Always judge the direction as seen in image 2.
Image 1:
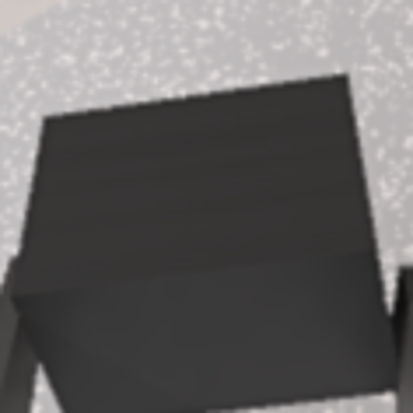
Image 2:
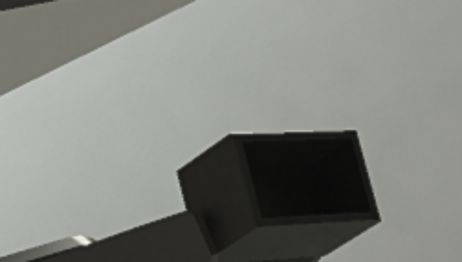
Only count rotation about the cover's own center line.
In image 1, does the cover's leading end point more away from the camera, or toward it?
away
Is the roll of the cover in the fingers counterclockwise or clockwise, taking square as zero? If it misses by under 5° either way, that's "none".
clockwise
